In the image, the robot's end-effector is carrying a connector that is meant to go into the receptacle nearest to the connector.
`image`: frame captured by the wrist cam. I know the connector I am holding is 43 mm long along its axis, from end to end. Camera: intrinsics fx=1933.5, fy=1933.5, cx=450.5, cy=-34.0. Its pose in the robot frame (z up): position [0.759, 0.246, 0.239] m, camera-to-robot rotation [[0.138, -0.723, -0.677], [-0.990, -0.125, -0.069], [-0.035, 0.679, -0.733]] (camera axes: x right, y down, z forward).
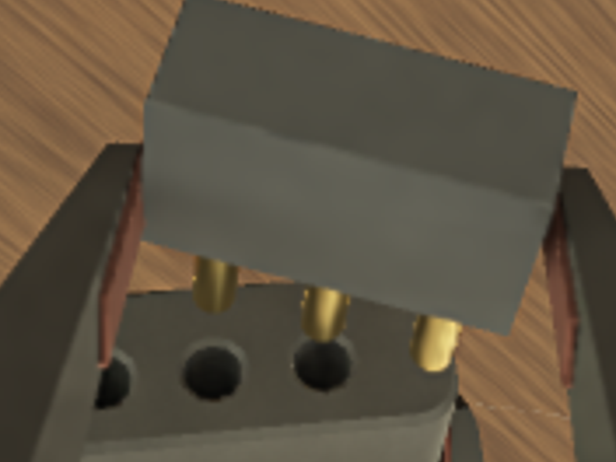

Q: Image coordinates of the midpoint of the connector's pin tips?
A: [322, 321]
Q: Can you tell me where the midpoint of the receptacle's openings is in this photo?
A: [213, 369]
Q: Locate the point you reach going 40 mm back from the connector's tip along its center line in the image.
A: [362, 116]
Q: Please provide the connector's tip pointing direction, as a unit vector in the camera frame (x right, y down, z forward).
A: [-0.14, 0.61, 0.78]
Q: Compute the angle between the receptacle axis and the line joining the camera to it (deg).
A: 29°
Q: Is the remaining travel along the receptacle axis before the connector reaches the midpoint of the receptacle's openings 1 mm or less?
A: No
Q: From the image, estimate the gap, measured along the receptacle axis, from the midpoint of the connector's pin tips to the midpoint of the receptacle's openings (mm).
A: 8 mm
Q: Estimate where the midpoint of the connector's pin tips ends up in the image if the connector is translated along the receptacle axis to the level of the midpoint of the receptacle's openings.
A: [316, 358]
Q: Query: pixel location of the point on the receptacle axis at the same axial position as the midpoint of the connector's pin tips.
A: [216, 332]
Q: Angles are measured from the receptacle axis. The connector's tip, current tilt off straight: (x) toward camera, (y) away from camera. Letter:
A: y
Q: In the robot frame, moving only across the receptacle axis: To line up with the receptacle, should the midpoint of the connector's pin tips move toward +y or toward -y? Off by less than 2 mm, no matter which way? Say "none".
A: +y
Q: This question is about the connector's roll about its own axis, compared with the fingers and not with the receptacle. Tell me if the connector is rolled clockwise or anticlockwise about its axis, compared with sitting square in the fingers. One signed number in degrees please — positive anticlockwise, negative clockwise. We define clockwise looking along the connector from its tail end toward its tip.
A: -11
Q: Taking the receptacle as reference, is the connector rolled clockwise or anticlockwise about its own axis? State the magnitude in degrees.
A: Clockwise, 21°
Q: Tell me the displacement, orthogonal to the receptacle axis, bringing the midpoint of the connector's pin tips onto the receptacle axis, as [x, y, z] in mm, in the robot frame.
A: [-0.3, 11.0, 2.7]
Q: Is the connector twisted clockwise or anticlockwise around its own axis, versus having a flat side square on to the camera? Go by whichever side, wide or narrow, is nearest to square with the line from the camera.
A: Clockwise
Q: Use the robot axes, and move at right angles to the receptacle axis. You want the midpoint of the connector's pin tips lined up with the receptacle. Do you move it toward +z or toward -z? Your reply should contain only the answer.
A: +z
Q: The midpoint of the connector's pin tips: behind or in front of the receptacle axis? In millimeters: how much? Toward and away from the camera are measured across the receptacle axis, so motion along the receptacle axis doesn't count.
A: Behind, 3 mm
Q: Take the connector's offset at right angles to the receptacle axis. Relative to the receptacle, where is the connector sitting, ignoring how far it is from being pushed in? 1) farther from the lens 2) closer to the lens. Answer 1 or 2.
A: 1
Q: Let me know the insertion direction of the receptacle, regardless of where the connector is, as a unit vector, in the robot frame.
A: [-0.99, 0.00, -0.11]
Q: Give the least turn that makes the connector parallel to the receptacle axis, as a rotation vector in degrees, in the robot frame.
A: [0, 3, 1]
